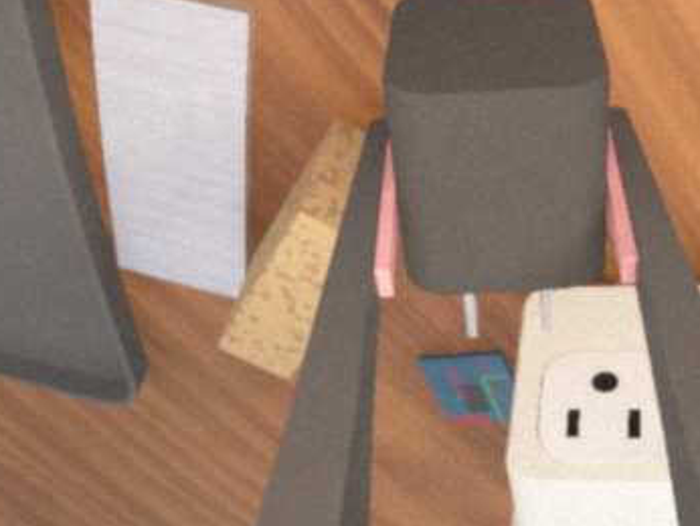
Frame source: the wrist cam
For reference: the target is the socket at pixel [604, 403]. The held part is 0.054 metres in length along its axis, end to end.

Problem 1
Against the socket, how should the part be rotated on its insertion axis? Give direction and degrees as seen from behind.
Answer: Clockwise 8°
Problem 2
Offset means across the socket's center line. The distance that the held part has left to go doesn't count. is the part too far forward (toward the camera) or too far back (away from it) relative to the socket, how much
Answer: too far forward, 5.3 mm
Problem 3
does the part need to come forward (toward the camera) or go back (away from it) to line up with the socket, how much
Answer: back, 5.3 mm
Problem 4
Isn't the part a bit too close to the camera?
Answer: Yes
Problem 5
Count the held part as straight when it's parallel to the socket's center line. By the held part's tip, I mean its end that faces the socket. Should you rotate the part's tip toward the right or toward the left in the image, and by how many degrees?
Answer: Toward the right, 3°
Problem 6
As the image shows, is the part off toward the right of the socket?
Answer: No
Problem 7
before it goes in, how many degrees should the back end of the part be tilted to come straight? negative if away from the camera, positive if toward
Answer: +5°
